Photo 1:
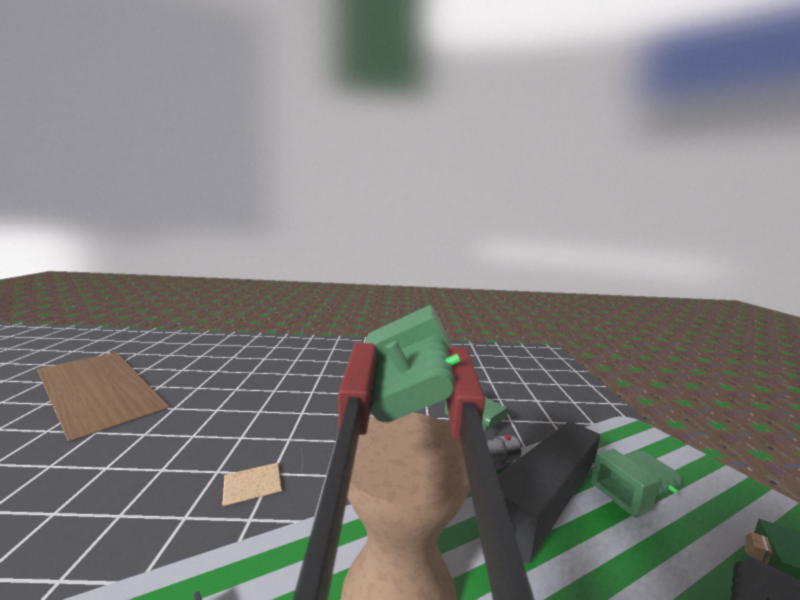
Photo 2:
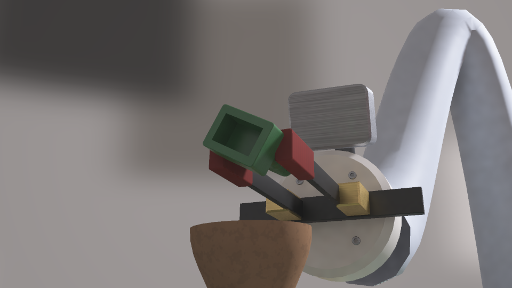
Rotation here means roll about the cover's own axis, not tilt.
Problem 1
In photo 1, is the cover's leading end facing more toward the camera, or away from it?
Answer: away

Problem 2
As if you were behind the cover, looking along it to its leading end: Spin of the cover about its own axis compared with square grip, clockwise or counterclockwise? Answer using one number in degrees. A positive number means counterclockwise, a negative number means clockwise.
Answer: 29

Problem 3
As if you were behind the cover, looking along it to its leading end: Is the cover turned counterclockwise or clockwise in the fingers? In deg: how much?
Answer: counterclockwise, 29 deg

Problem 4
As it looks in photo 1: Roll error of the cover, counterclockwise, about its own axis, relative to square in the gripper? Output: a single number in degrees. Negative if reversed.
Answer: 29
